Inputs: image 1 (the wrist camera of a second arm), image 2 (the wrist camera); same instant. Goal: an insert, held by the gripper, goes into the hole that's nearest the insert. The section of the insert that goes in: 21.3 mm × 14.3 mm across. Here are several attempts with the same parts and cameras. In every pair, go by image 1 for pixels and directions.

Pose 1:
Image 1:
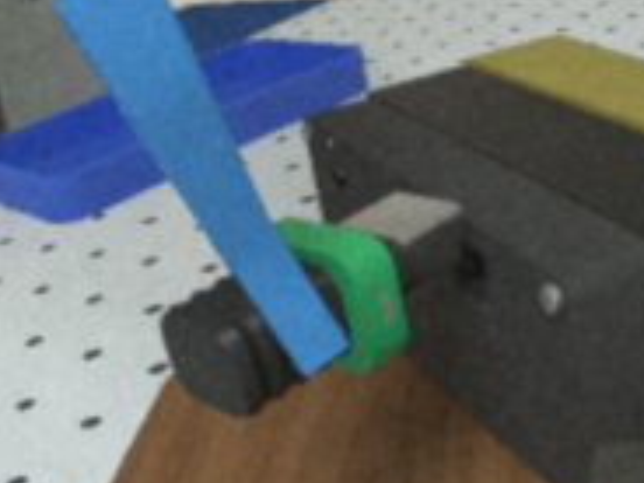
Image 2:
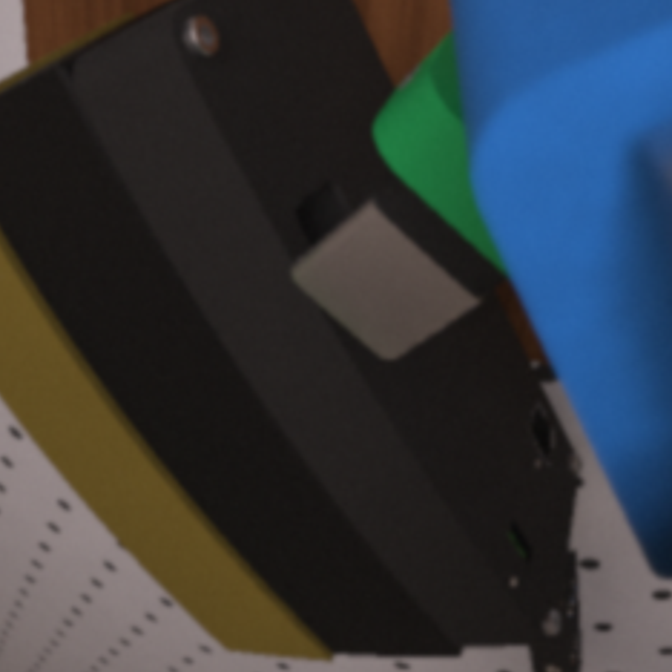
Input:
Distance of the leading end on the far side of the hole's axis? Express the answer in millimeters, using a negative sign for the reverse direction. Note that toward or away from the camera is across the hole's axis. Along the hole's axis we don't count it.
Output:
-3

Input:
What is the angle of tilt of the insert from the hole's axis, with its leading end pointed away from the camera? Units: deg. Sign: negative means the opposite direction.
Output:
20

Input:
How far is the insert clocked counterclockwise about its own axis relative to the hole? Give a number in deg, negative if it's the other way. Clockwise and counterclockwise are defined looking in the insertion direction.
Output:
0

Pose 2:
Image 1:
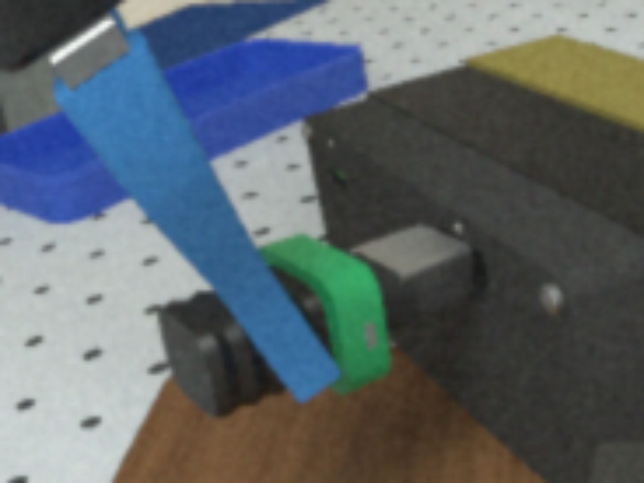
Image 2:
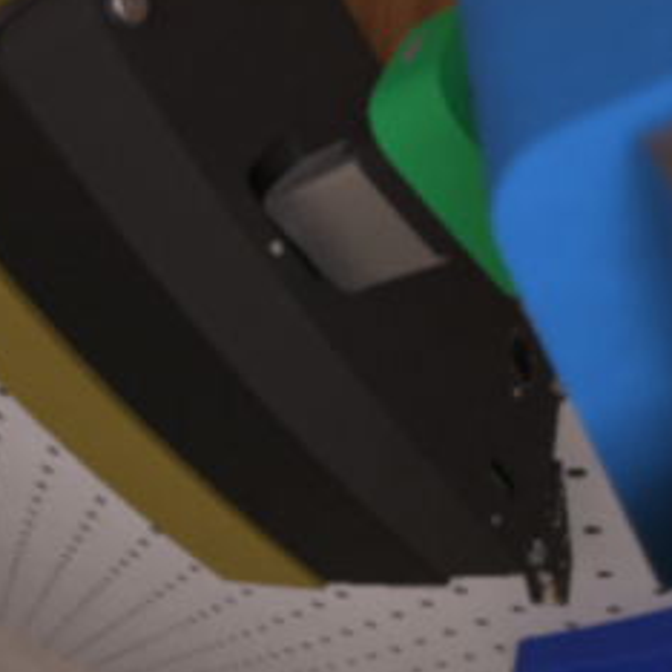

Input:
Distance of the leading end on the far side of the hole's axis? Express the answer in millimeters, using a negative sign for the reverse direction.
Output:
2

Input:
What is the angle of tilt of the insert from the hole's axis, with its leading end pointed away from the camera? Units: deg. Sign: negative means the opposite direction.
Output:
11

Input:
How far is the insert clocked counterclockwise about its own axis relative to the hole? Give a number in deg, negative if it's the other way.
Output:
0

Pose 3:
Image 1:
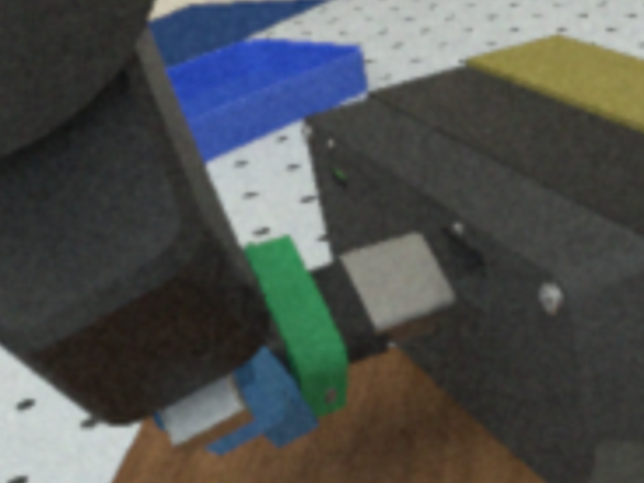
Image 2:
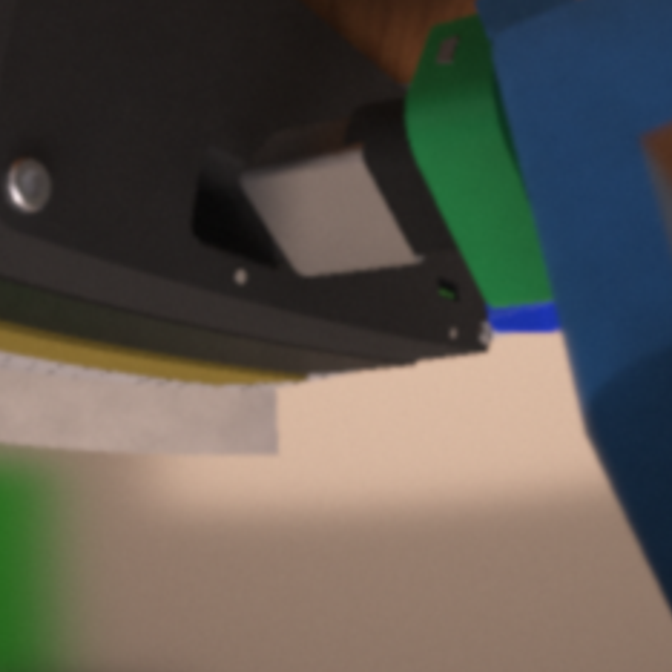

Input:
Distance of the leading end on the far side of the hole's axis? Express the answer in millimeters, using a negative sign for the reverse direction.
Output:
0

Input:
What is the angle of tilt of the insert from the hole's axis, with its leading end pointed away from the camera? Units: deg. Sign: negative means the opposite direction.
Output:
0

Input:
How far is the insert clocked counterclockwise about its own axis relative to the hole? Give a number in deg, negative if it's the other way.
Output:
-33

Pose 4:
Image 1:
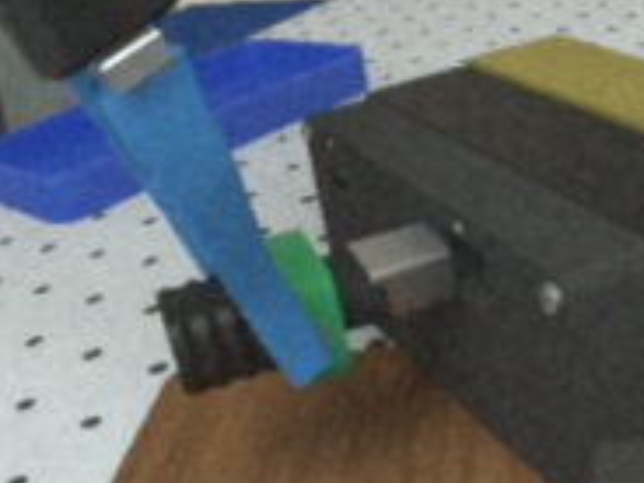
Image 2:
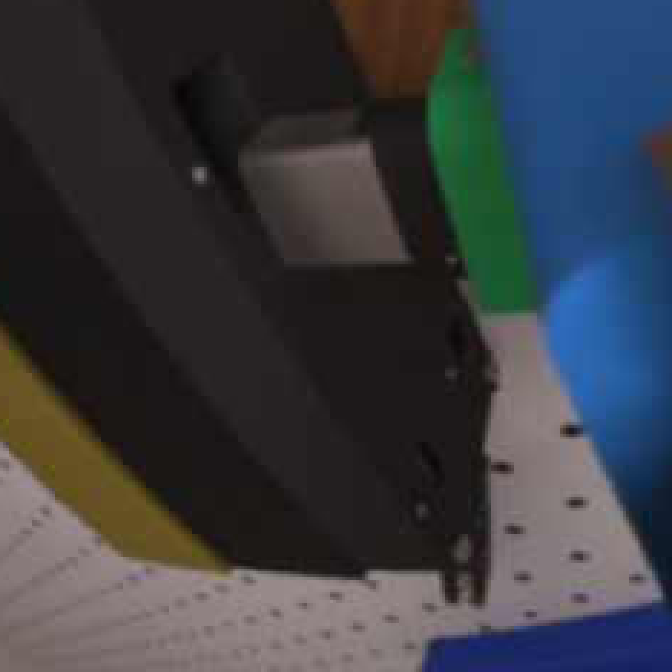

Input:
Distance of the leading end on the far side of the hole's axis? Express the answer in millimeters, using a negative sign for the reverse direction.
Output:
11

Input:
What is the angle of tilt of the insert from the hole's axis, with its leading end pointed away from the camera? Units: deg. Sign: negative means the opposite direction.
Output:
-5

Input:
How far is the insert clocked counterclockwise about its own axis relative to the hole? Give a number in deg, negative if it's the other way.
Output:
0
